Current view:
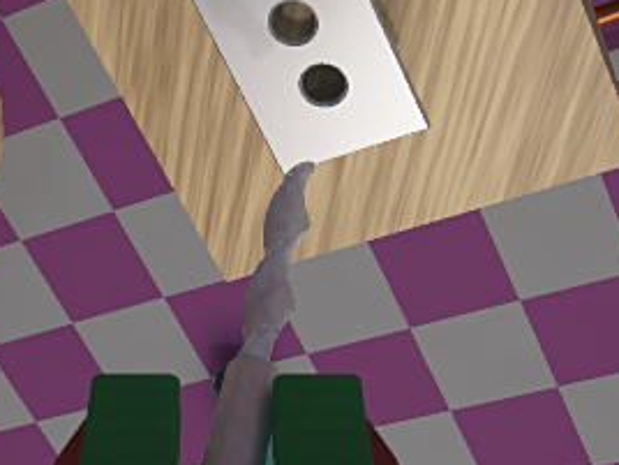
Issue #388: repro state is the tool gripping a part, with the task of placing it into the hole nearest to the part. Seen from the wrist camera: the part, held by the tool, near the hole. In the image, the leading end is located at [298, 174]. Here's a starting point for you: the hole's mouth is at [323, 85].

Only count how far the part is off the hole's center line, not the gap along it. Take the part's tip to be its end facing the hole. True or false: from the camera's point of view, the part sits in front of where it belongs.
False
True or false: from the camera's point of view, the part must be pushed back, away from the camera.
False
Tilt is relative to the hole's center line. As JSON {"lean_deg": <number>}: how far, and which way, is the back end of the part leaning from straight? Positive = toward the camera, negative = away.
{"lean_deg": -3}
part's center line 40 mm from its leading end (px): [247, 405]
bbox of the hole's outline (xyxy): [301, 66, 345, 104]
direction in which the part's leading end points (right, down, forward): [0.19, -0.48, 0.85]
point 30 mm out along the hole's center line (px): [300, 198]
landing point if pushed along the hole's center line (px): [314, 100]
